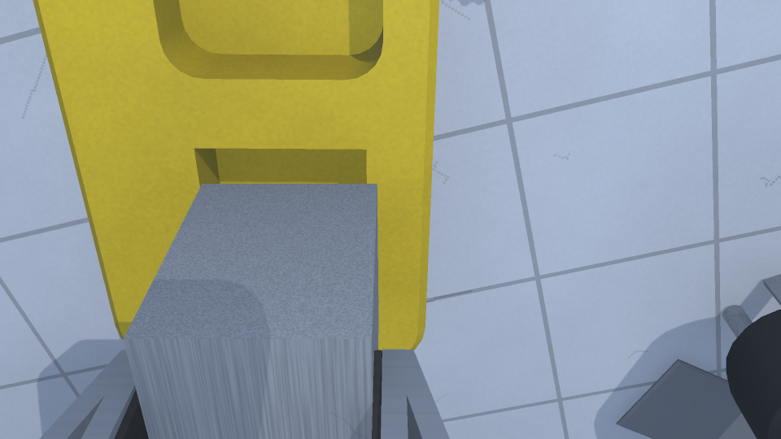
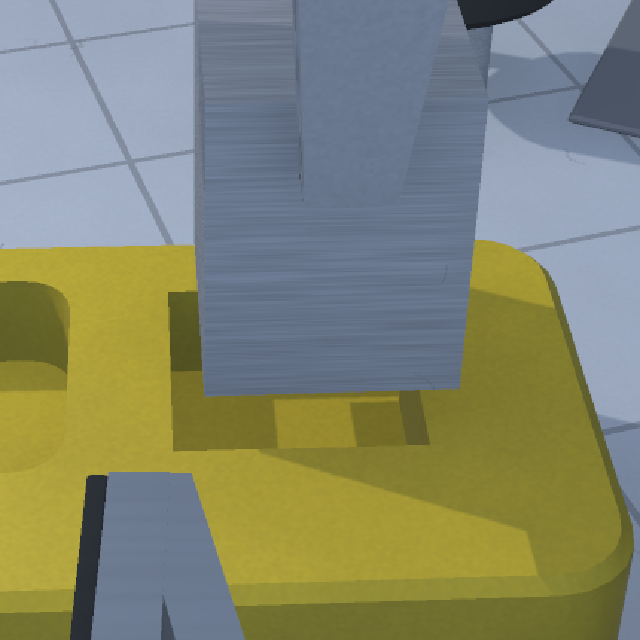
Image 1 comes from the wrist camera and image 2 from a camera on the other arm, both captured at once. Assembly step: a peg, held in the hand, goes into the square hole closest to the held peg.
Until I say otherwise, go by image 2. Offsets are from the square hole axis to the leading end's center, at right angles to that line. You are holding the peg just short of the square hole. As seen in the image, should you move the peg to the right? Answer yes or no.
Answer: No
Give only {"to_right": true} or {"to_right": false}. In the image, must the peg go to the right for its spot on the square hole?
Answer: {"to_right": false}
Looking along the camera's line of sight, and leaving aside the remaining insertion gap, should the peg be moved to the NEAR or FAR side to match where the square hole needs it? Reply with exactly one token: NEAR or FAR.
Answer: NEAR
